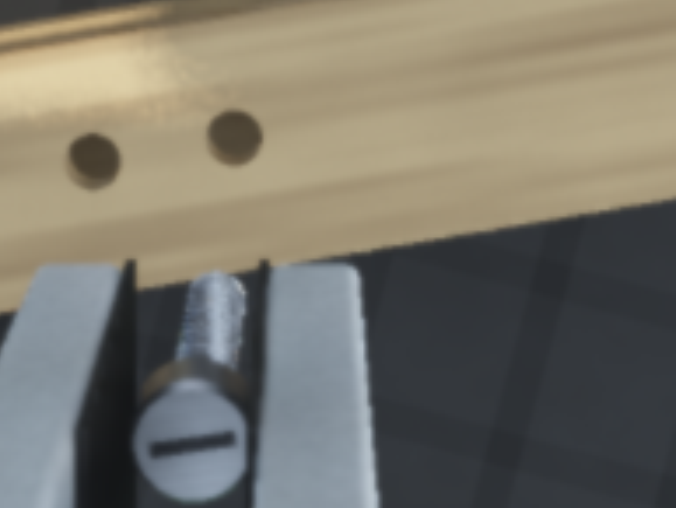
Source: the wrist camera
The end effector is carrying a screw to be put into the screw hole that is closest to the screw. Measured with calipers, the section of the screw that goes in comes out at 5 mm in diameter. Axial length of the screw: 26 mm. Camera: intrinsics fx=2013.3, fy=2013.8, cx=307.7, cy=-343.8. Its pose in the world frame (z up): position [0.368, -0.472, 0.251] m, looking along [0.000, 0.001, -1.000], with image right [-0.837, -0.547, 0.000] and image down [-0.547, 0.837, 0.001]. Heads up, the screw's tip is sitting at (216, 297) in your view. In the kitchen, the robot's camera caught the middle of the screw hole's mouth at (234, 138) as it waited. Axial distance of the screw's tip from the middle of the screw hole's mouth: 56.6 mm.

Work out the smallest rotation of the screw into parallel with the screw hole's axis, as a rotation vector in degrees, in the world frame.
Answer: [5, 2, 0]
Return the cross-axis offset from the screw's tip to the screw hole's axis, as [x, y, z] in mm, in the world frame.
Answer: [0.6, 0.1, 0.0]
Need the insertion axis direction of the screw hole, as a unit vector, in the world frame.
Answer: [0.00, 0.00, -1.00]
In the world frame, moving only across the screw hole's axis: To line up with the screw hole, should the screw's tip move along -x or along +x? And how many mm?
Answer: +x, 0.6 mm
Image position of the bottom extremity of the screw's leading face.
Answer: (216, 324)
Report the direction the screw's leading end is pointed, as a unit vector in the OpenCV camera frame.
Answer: [0.02, -0.10, 0.99]
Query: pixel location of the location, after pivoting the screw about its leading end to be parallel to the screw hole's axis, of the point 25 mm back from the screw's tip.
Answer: (200, 405)
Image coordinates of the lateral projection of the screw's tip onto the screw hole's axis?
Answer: (210, 295)
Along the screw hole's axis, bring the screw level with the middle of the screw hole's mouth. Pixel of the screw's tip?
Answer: (238, 139)
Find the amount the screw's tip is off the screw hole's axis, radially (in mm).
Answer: 0.6 mm
